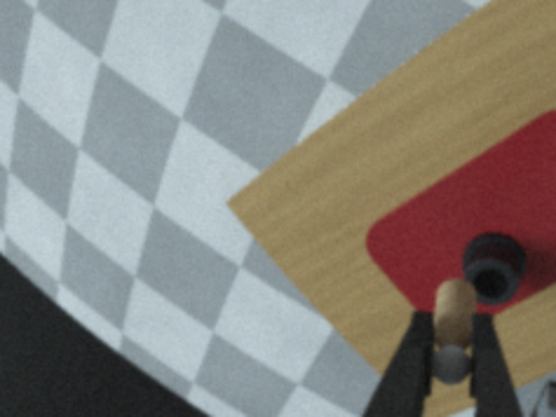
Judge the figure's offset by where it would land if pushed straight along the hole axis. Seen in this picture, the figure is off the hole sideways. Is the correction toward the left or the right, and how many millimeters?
Toward the right, 10.3 mm
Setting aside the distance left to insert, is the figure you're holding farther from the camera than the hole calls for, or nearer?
Nearer
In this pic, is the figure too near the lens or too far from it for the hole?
Too near
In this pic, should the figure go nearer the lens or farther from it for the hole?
Farther
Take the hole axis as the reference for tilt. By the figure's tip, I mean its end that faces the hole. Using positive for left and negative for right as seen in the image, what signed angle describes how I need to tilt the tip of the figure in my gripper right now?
-5.2°
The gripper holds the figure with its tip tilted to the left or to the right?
The tip is tilted to the left.
